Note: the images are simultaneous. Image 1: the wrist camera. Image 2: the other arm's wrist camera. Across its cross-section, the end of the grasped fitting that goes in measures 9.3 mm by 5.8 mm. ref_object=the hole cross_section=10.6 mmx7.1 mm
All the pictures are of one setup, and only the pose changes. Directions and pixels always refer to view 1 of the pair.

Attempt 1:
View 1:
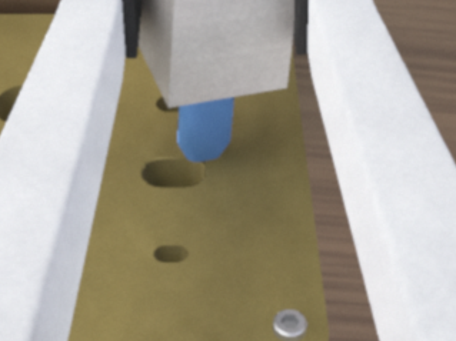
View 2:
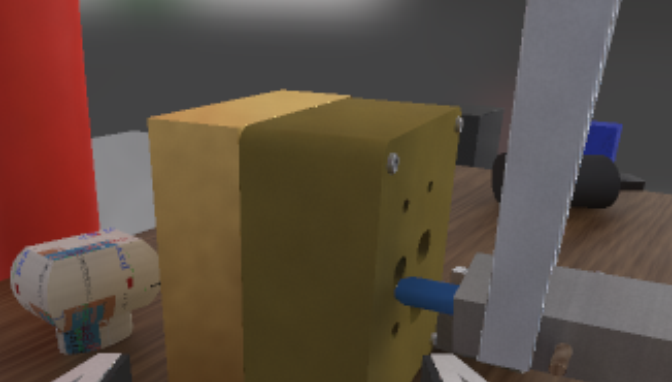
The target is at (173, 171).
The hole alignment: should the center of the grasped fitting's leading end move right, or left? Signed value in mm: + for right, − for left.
-5
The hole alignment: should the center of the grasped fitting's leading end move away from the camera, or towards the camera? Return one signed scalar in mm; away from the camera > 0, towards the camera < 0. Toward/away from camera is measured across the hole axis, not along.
-3
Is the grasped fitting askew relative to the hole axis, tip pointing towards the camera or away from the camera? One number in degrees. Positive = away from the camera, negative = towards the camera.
0
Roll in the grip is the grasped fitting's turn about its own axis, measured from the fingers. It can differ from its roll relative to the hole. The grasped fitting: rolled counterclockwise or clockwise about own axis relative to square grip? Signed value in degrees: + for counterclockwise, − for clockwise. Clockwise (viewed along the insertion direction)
19

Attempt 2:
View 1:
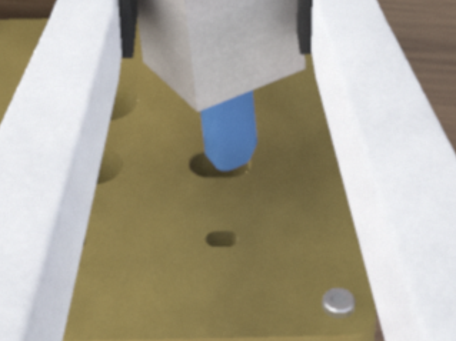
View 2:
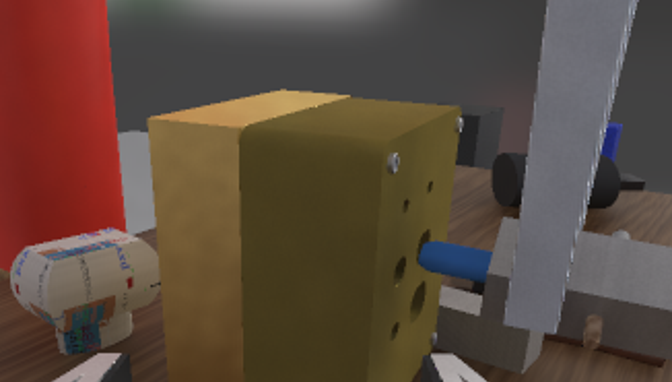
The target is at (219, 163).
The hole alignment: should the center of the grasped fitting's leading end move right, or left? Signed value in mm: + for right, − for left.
-2
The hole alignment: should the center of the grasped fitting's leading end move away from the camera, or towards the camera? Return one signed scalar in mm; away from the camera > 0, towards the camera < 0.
7
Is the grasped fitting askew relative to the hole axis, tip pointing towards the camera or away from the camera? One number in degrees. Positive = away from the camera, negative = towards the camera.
-4
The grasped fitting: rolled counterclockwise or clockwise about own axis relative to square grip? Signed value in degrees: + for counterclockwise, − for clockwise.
30

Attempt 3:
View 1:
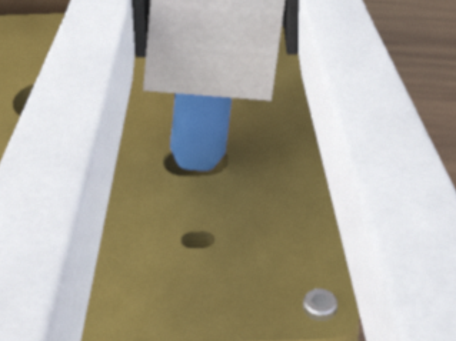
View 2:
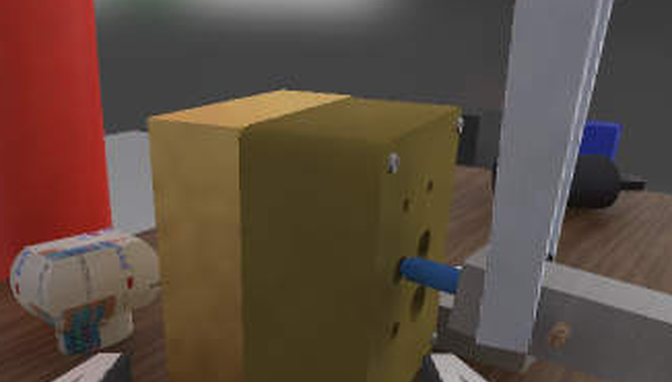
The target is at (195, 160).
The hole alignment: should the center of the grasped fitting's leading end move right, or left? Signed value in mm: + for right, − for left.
0
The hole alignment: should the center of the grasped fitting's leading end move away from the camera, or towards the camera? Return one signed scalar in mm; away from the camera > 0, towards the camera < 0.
2
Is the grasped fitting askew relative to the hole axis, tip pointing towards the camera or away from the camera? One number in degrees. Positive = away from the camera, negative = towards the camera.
-5
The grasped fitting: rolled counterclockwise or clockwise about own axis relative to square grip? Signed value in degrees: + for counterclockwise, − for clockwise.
0

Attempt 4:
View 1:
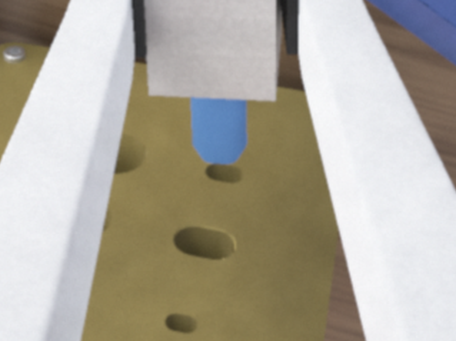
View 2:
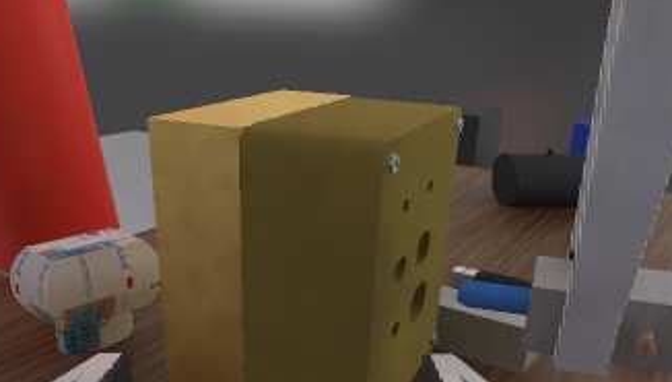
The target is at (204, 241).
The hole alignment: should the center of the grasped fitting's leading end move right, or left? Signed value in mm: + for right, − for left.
-1
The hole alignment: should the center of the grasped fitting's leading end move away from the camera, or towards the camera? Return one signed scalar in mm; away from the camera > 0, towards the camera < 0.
-2
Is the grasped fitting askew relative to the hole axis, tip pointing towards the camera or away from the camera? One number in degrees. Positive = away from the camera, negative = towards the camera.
0
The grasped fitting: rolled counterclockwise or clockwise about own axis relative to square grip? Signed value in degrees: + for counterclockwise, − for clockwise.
-7

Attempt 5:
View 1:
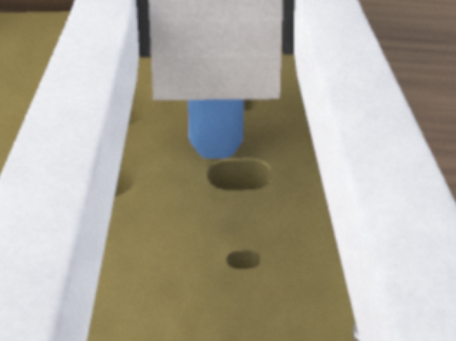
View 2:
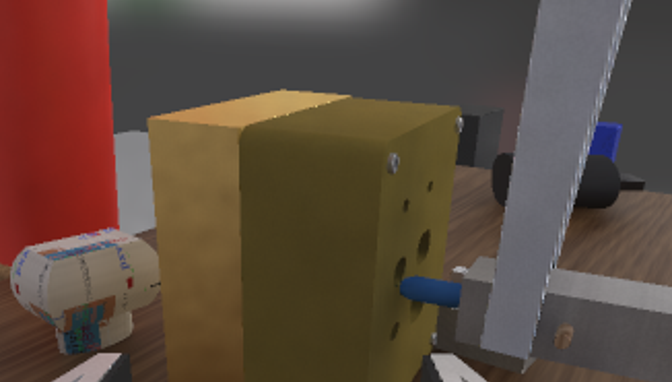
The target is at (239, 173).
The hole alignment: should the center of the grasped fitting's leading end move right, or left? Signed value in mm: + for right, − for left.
4
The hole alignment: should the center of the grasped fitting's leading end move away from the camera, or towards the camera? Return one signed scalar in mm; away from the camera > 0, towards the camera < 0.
-6
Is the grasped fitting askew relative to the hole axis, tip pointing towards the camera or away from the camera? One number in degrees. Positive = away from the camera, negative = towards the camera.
0
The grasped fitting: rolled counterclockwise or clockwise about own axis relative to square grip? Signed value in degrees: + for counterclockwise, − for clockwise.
0
